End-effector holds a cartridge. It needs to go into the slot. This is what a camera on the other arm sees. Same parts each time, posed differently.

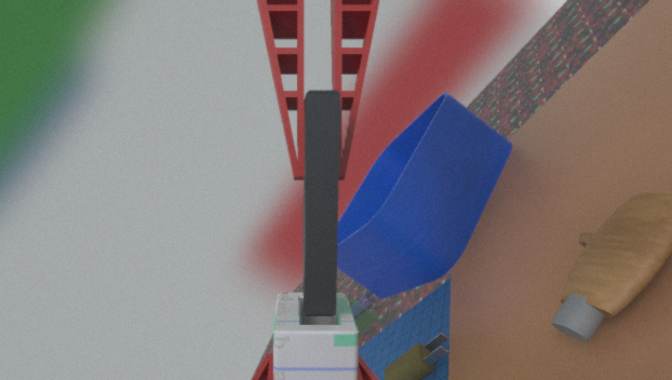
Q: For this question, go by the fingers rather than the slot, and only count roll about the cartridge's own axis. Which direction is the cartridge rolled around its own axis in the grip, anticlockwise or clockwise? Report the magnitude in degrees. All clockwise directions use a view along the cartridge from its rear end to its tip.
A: 0°
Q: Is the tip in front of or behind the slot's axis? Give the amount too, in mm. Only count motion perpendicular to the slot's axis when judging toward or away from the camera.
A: 0.0 mm
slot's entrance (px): (318, 308)
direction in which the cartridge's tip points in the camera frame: [0.00, 0.97, 0.22]

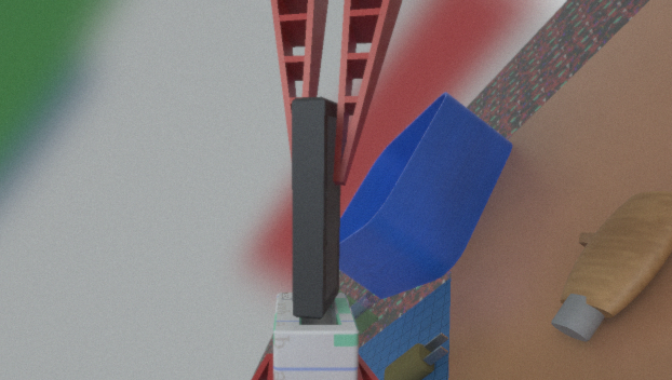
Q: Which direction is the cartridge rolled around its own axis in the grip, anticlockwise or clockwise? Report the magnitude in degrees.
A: 0°
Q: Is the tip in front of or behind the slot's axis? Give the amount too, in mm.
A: behind, 2.4 mm
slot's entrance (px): (318, 308)
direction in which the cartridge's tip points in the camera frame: [0.00, 0.97, 0.23]

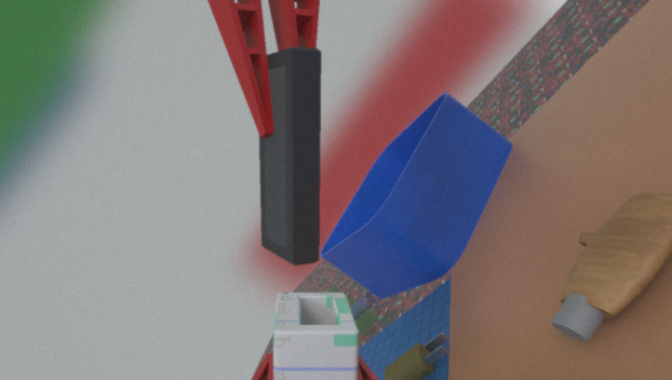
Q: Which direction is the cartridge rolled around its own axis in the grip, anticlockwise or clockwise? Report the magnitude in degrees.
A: 0°
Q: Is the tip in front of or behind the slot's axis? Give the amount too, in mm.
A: behind, 12.8 mm
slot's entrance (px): (318, 308)
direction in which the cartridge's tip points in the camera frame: [0.01, 0.96, 0.27]

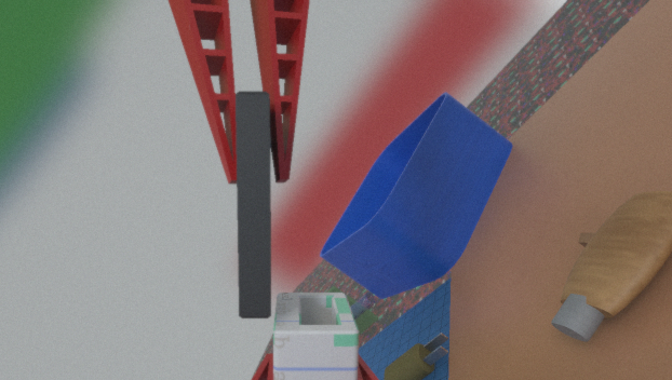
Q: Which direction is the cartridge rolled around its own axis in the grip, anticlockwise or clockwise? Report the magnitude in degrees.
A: clockwise, 17°
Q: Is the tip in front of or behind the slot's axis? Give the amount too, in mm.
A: in front, 2.2 mm
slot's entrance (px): (318, 308)
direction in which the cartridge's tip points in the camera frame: [0.00, 0.99, 0.15]

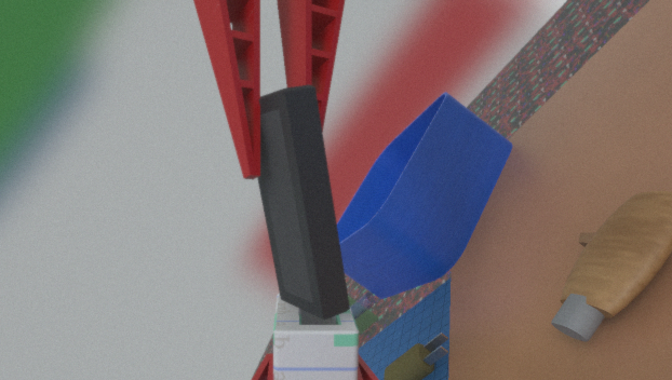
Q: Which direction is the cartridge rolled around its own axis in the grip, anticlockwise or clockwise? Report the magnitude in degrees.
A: clockwise, 1°
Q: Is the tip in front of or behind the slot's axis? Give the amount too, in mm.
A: in front, 5.4 mm
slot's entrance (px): (318, 308)
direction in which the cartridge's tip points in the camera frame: [0.17, 0.95, 0.25]

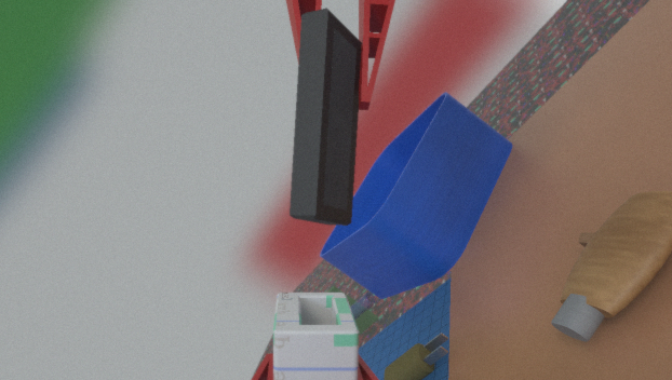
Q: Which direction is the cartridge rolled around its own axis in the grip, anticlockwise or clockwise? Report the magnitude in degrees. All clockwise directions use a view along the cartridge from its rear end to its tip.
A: clockwise, 31°
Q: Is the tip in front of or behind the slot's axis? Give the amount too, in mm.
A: behind, 10.3 mm
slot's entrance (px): (318, 308)
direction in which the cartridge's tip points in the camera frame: [-0.06, 1.00, 0.01]

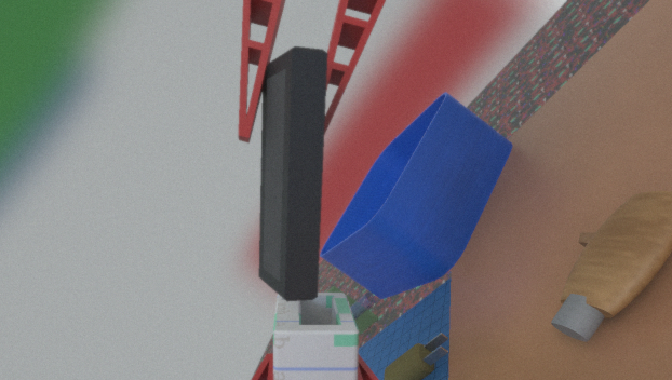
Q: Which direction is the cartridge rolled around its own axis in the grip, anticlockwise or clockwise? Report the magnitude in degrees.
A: anticlockwise, 18°
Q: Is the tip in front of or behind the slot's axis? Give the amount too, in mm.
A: in front, 14.2 mm
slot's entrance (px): (318, 308)
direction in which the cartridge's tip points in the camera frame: [-0.03, 0.98, 0.19]

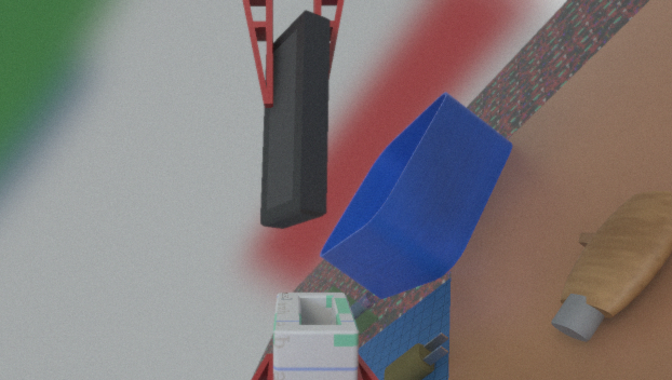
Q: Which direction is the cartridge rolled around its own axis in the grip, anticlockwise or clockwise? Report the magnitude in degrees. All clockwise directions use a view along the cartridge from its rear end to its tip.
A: anticlockwise, 30°
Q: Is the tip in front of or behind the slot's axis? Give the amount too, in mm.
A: behind, 3.4 mm
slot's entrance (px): (318, 308)
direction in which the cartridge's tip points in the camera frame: [-0.03, 0.99, -0.13]
